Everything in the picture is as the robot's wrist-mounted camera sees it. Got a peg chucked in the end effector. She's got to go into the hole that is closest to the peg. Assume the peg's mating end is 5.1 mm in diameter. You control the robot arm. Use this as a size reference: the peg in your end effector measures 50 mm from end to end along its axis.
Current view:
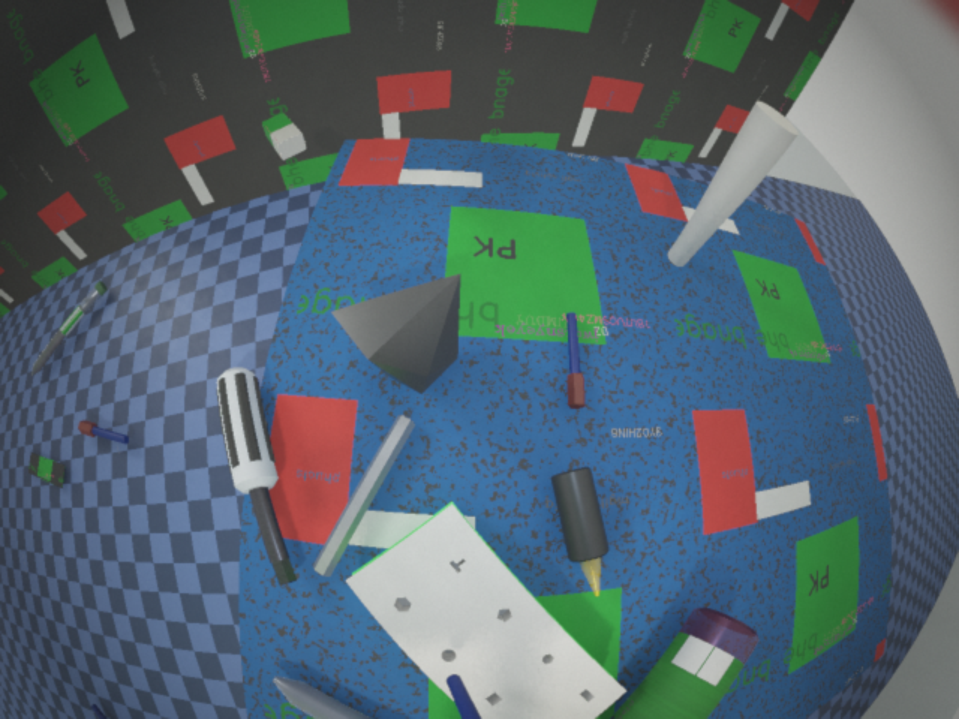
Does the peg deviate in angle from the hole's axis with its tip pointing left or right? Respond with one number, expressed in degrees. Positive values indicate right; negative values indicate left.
-11
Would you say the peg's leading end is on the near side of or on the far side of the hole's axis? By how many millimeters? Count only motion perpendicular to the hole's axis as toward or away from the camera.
far side, 4.3 mm
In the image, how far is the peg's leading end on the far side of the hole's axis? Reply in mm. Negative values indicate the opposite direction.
4.3
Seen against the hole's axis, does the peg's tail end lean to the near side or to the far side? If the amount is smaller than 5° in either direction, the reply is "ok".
far side
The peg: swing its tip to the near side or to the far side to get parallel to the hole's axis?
far side
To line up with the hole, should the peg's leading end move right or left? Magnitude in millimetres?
left, 1.1 mm
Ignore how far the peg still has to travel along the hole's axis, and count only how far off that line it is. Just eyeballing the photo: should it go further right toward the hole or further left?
It should go further left.
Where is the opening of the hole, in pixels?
(448, 655)
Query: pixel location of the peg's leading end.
(453, 679)
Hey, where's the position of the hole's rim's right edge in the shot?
(456, 655)
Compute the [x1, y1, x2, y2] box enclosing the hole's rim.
[441, 649, 456, 662]
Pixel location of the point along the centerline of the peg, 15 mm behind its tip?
(465, 705)
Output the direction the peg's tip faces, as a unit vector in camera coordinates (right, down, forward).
[-0.29, 0.21, 0.93]
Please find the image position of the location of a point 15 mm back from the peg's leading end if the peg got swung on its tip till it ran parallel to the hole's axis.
(454, 698)
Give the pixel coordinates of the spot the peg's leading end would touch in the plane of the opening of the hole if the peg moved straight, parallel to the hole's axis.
(452, 665)
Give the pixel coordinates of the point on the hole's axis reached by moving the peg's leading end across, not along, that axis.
(449, 668)
